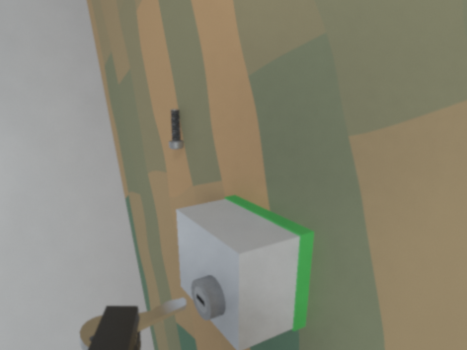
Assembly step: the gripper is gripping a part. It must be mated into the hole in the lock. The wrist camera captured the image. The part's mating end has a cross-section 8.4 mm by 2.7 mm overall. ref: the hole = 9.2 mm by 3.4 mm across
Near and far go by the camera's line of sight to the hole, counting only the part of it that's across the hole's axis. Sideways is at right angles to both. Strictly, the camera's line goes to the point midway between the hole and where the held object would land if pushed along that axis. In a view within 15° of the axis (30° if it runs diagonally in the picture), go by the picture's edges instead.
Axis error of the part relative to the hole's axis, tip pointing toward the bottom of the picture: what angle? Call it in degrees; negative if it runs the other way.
-5
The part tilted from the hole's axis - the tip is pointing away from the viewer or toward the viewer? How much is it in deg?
21° away
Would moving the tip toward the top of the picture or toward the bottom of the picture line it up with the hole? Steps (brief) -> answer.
Tip at (184, 300), hole at (200, 299)
Gap along the axis ≈ 9.6 mm
Pushed straight in, it lands at (200, 295)
Its miss has a component of 4.2 px toward the top of the picture
Scale that way ≈ 1.94 px/mm
Offset = 4.2 / 1.94 = 2.2 mm
Answer: Down
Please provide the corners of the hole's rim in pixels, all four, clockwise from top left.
(196, 292), (204, 301), (204, 307), (196, 298)
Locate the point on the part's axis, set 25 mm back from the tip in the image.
(146, 318)
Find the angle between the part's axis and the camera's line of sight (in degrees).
50
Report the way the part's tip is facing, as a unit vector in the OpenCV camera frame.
[0.69, -0.13, 0.71]
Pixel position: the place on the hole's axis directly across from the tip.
(184, 305)
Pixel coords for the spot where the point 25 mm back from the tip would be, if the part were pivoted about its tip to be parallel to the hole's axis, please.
(138, 316)
